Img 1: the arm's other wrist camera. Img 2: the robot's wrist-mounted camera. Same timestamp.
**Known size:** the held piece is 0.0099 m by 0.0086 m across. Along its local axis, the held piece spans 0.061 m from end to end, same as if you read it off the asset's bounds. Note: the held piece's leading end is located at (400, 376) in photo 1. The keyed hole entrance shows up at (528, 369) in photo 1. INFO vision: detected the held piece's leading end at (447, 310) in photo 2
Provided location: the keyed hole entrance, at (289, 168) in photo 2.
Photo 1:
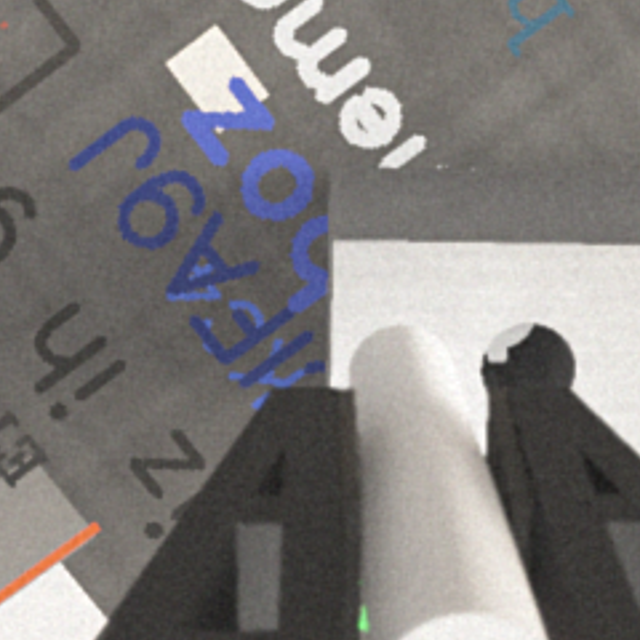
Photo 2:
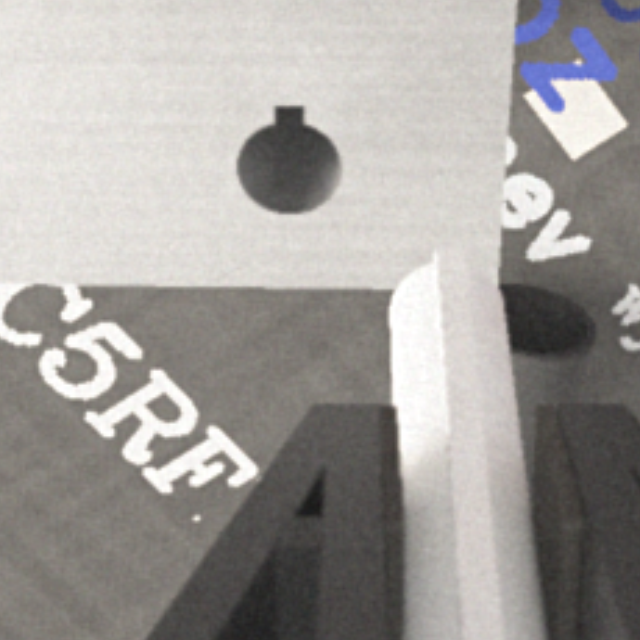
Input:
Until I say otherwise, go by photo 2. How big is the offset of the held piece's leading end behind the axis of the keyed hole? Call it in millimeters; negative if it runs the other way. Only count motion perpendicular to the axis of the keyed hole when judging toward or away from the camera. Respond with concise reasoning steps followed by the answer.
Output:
Photo 2: leading end at (447, 310), keyed hole at (289, 168)
Photo 1: leading end at (400, 376), keyed hole at (528, 369)
Let g be the gap along the axis, d the offset away from photo 2's camera, and s the offset to the right in photo 2
s ≈ 12.5 mm
In photo 2 it looks 9.9 mm out along the axis: 0.47 g + 0.88 d - 0.08 s = 9.9
In photo 1 it looks -4.3 mm out along the axis: 0.27 g - 0.85 d - 0.45 s = -4.3
Solving: g = 16.4 mm, d = 3.6 mm
So: 3.6
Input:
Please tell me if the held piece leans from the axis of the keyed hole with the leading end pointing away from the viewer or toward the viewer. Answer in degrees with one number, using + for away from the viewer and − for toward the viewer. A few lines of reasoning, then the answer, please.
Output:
Leading end at (447, 310)
30 mm back along its center line: (468, 573)
If it were straight, that would be at (468, 573)
The difference has a component of 0.0 px toward the viewer
At about 12.32 px/mm, that's 0.0 / 12.32 = 0.0 mm
Its back end leans asin(0.0 / 30) = 0° that way
So: 0
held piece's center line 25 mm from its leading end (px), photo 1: (419, 467)
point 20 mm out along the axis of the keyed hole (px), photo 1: (559, 429)
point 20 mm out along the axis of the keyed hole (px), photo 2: (280, 297)
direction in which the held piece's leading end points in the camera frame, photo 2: [-0.01, -0.53, 0.85]
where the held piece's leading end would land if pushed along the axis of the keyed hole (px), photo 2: (438, 205)
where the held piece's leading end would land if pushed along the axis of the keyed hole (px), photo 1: (391, 332)
